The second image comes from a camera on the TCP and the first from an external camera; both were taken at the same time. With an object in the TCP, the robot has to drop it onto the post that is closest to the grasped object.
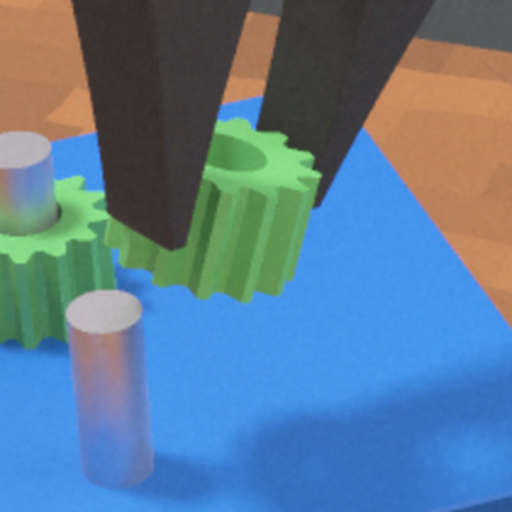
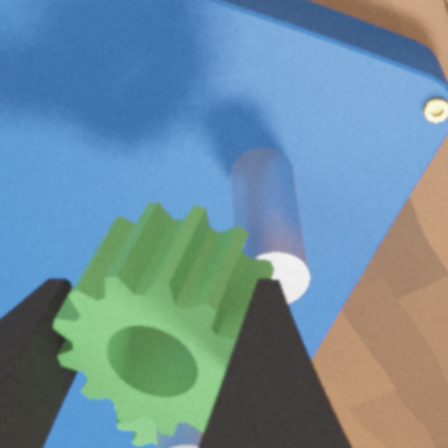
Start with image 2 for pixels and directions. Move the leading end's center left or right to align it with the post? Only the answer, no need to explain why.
Right

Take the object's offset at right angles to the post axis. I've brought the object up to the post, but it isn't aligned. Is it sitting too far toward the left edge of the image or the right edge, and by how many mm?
The left edge, 13.7 mm

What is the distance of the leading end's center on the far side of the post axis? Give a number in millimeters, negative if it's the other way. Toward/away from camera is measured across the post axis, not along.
-6.7

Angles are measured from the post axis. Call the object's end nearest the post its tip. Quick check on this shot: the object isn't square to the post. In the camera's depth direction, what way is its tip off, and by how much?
Away from the camera, 4°

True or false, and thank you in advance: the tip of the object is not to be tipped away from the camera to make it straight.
True

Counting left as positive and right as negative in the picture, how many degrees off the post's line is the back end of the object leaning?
17°

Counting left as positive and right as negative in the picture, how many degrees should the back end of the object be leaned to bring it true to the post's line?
-17°

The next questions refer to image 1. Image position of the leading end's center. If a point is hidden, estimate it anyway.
(198, 256)

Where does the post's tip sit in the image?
(104, 311)

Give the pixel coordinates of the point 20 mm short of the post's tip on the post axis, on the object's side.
(94, 196)

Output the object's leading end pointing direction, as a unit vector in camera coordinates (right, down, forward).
[-0.21, 0.78, 0.60]

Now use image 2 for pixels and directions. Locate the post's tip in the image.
(273, 280)

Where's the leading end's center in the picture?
(186, 283)

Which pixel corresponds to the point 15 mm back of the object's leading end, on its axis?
(156, 352)

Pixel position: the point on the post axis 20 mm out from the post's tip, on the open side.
(285, 374)

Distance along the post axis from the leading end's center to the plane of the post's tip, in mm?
6.5 mm

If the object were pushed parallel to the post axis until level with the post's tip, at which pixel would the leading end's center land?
(185, 255)

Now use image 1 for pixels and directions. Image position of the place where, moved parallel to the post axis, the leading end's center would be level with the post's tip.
(200, 292)

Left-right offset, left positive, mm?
-15.0 mm

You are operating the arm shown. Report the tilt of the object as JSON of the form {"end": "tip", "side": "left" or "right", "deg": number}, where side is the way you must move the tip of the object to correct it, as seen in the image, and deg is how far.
{"end": "tip", "side": "right", "deg": 16}
